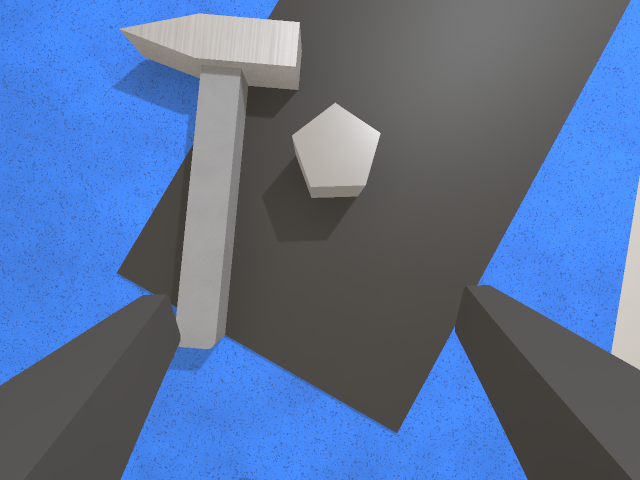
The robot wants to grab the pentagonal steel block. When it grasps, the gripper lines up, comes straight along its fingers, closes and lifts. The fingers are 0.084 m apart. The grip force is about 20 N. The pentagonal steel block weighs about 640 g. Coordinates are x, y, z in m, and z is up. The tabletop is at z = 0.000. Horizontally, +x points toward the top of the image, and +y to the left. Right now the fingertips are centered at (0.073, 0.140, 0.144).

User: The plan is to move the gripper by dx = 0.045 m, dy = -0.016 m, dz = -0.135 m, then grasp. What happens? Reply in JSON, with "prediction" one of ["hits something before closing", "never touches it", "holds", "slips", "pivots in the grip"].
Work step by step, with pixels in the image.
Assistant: Open fingertips: (280, 216) and (396, 213)
Their height above the table: 0.008 m
Way in: clear.
Between the pads: nothing. They close 0.008 m to the side of it.
Answer: {"prediction": "never touches it"}

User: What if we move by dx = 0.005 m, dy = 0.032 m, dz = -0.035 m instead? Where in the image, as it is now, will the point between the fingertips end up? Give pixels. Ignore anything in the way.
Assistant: (238, 283)

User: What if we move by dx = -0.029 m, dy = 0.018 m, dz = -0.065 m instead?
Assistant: (281, 347)

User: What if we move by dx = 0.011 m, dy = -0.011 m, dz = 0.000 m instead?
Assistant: (353, 276)

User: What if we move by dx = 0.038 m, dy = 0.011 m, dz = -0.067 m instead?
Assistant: (294, 213)

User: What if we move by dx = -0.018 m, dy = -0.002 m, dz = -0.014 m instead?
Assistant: (323, 359)

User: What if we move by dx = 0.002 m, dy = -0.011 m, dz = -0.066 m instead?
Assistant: (339, 284)

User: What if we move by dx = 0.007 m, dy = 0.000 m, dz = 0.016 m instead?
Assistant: (318, 297)

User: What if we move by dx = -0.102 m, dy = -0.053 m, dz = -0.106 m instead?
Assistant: (403, 447)
